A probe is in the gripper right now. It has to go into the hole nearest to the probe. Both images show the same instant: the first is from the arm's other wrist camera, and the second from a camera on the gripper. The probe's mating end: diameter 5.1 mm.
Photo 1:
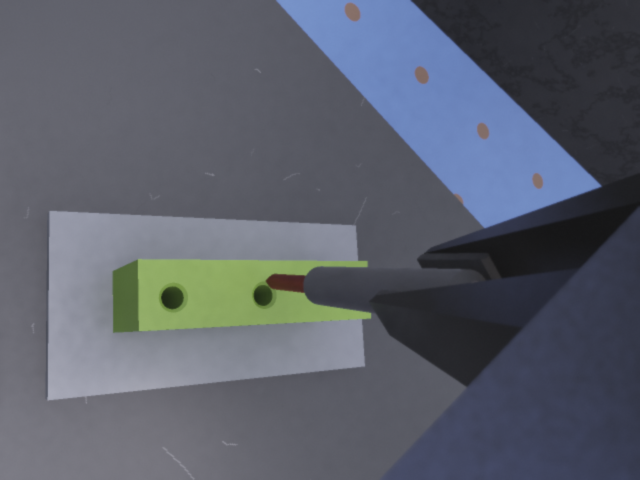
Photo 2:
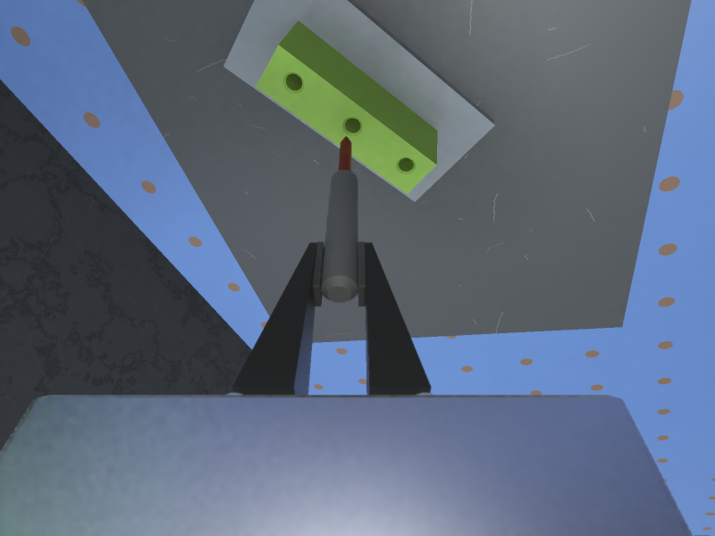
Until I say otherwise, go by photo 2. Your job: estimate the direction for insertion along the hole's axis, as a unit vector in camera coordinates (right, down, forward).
[0.14, -0.69, 0.71]
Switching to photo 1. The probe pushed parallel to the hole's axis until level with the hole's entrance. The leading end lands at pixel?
x=263, y=281
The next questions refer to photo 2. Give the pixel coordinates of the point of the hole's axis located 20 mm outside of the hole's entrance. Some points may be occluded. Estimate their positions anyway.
x=345, y=148
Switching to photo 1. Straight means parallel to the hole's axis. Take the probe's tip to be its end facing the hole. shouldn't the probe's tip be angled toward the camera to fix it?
yes
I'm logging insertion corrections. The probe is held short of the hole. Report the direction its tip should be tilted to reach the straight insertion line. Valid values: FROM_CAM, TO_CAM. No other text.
TO_CAM
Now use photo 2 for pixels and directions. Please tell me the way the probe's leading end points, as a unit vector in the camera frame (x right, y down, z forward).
[0.00, -0.66, 0.75]
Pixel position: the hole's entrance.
x=352, y=126
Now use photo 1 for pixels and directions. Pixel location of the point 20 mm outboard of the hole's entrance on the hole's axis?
x=293, y=290
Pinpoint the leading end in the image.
x=266, y=280
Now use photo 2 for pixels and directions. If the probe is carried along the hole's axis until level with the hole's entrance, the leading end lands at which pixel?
x=347, y=134
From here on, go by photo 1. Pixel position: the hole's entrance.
x=264, y=295
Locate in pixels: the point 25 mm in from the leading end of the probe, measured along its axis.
x=298, y=283
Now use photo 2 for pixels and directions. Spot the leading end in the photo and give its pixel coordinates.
x=346, y=136
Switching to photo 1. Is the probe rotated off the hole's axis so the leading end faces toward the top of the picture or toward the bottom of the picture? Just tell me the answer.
Up
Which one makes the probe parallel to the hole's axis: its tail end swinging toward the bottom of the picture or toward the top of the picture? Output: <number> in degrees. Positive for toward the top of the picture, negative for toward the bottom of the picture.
6
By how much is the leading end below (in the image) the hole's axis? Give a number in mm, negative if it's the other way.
-5
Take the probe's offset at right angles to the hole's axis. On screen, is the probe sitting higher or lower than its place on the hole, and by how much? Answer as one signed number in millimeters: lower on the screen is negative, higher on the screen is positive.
+5 mm
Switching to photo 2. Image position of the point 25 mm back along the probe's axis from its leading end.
x=345, y=163
